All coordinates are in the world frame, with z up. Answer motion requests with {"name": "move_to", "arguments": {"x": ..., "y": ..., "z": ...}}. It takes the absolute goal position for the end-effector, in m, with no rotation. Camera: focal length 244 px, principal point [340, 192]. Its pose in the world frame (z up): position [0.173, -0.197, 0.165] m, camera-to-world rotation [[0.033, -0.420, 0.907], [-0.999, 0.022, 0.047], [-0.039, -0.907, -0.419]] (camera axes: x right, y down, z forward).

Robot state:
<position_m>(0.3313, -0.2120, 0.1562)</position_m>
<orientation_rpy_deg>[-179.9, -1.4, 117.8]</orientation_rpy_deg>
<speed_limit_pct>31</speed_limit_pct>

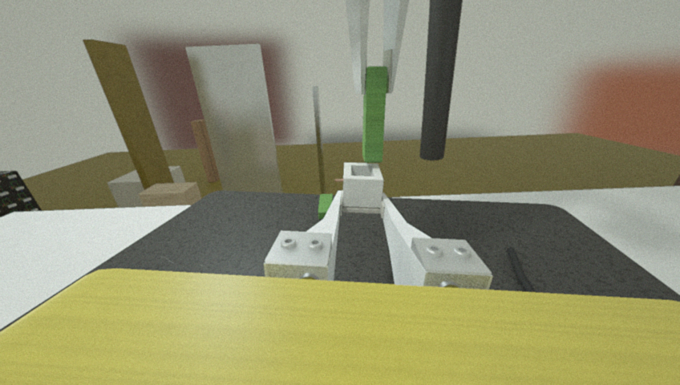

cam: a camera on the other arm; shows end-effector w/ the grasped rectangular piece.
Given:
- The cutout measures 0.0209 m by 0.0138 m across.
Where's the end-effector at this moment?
(0.3313, -0.2120, 0.1562)

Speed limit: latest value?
31%
